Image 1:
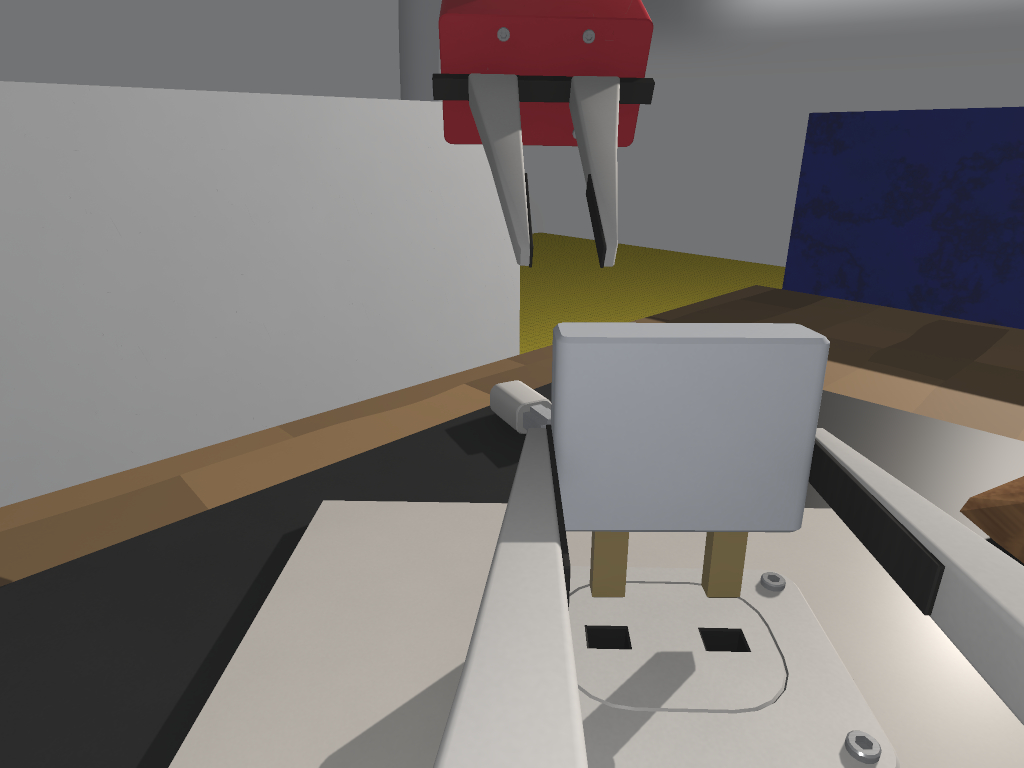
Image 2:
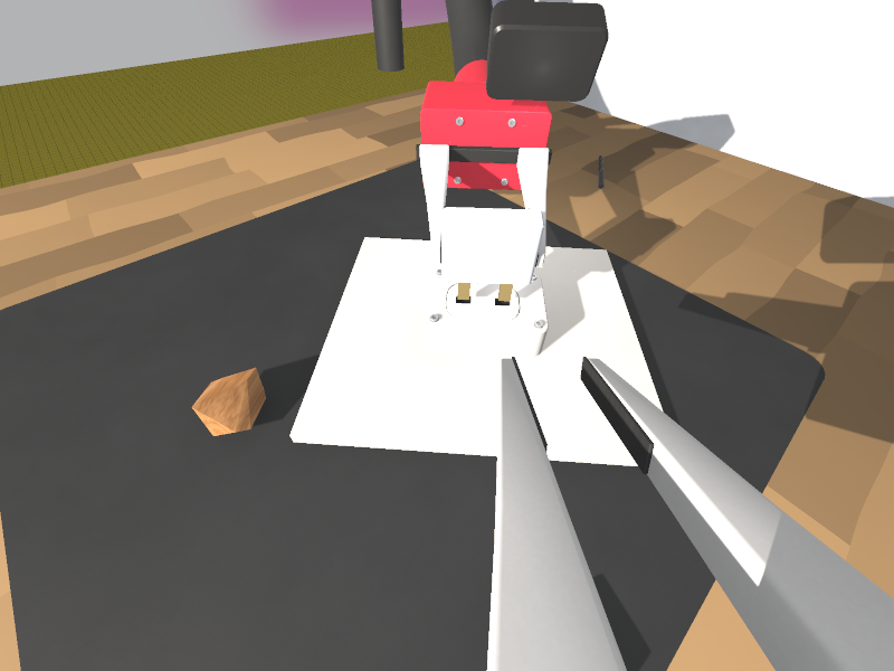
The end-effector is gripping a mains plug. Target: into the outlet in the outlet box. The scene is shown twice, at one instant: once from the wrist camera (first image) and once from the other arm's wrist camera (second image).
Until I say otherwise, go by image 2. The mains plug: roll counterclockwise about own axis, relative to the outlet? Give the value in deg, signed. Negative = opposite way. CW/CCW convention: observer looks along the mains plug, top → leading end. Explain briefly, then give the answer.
Across its leading end, its midline runs from x=457, y=297 to x=509, y=299
Matched to the outlet, that would run from x=457, y=296 to x=509, y=299
So it's rolled about 2° counterclockwise
So: 2
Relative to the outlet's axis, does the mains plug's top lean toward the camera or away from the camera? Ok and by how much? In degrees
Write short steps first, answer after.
If it were straight, the mains plug would be seen about 48° from end-on
It's seen about 44° from end-on
Its top leans 48 - 44 = 4° toward the camera, so its leading end points away from the camera
So: toward, 4°
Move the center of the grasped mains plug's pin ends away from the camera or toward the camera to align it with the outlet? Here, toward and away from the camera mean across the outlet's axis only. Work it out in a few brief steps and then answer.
Image 2: leading end at x=483, y=298, outlet at x=482, y=300
Image 1: leading end at x=663, y=592, outlet at x=665, y=638
Let g be the gap along the axis, d the offset away from image 2's camera, and s the offset to the right in image 2
s ≈ 0.3 mm
In image 2 it looks 1.4 mm out along the axis: 0.74 g + 0.67 d = 1.4
In image 1 it looks 8.1 mm out along the axis: 0.75 g - 0.65 d - 0.13 s = 8.1
Solving: g = 6.5 mm, d = -5.1 mm
So: away
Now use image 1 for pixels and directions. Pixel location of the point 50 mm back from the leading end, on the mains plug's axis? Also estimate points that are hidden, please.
x=685, y=342
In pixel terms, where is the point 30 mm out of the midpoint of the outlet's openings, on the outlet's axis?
x=680, y=501
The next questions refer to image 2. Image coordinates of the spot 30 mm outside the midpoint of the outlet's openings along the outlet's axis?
x=487, y=257
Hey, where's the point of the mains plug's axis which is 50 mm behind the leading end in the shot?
x=492, y=220
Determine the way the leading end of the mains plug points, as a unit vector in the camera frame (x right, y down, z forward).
[-0.01, 0.63, 0.78]
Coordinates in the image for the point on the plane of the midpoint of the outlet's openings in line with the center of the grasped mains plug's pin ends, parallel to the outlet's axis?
x=482, y=307
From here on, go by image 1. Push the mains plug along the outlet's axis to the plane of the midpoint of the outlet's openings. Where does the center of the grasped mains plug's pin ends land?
x=660, y=619
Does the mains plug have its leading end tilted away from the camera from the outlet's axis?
no
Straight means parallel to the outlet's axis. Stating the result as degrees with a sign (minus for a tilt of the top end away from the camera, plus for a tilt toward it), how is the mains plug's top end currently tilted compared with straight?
-4°
